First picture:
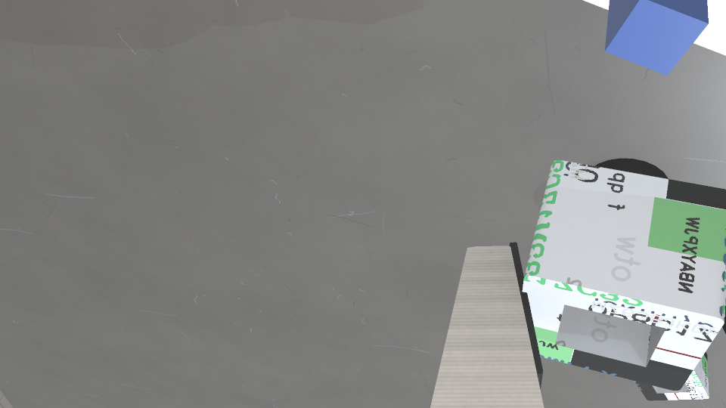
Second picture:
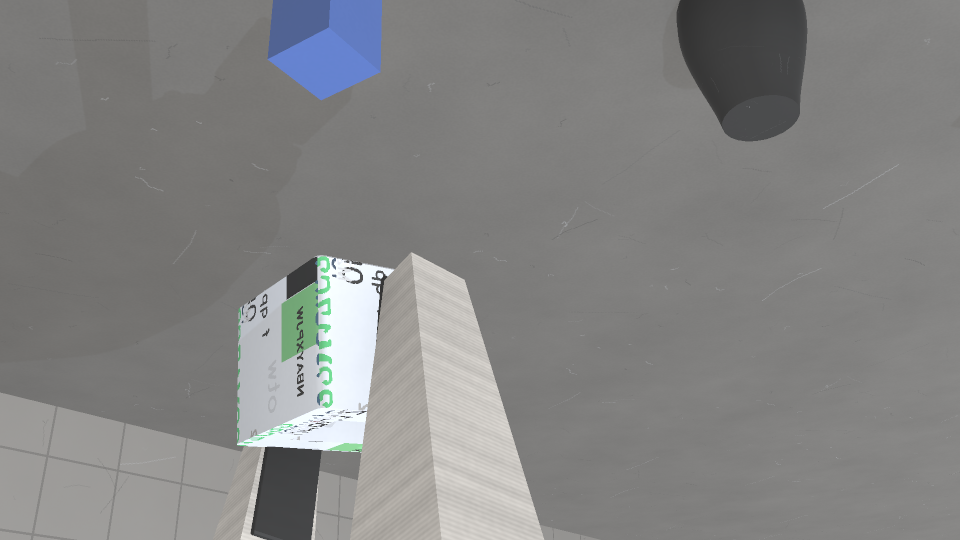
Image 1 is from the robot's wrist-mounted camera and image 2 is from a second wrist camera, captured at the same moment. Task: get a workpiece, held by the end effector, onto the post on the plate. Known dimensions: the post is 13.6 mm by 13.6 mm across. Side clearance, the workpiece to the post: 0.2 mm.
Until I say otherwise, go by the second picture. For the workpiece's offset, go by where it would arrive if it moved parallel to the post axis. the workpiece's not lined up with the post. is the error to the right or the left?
to the right
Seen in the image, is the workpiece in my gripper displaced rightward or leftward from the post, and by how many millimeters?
Rightward, 6 mm
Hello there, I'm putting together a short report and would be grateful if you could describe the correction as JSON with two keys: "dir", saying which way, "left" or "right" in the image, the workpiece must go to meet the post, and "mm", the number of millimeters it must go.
{"dir": "left", "mm": 6}
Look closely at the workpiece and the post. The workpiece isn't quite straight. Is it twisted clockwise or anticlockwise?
anticlockwise
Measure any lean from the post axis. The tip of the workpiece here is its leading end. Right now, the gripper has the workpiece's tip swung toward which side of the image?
Left
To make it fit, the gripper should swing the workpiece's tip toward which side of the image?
Right
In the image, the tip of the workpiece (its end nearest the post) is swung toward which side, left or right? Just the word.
left
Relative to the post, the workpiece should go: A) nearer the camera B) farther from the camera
A
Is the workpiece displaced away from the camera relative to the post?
Yes
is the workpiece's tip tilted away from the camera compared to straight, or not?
no
